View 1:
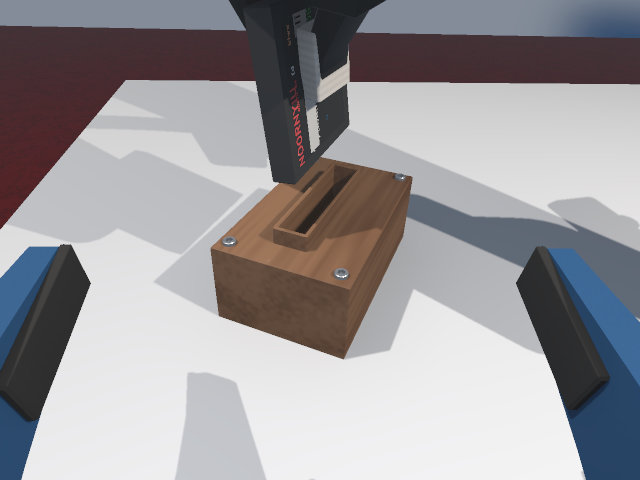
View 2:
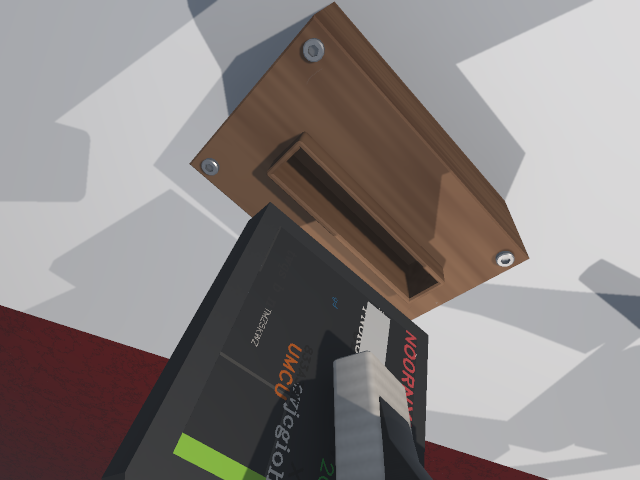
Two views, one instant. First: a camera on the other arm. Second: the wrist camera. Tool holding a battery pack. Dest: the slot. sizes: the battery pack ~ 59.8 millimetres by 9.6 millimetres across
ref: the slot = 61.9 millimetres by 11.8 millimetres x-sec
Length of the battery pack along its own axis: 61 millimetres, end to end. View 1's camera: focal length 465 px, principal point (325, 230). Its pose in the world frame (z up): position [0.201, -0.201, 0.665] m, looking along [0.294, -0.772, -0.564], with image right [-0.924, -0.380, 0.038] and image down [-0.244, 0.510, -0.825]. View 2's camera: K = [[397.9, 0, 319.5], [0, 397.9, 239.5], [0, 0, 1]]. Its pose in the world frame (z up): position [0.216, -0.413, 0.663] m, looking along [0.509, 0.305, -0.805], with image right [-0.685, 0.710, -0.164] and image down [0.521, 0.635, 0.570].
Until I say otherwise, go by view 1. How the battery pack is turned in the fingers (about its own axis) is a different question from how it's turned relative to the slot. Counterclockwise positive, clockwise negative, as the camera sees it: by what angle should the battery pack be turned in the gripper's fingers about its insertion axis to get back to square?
-17°
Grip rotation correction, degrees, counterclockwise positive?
-17°
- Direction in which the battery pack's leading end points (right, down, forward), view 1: [0.09, 0.83, 0.55]
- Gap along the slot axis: 20.1 mm
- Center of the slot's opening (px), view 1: (321, 194)
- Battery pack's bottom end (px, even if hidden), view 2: (344, 279)
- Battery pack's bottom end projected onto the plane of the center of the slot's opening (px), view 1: (314, 192)
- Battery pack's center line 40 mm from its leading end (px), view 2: (308, 426)
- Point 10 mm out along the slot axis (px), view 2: (357, 251)
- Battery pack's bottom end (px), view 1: (315, 151)
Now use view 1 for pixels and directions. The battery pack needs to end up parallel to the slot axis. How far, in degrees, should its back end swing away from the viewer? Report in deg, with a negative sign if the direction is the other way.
-1
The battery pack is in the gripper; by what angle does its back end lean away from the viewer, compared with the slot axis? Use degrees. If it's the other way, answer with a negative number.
1
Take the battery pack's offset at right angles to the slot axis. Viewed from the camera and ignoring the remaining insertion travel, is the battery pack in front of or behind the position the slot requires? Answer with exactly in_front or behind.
behind
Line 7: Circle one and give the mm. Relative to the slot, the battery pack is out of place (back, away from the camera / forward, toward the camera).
Back, away from the camera, 1.3 mm
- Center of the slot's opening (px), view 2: (360, 232)
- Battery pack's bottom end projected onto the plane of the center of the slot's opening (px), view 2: (351, 238)
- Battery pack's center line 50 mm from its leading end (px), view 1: (301, 25)
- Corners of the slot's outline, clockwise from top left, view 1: (334, 164), (356, 168), (304, 233), (277, 226)
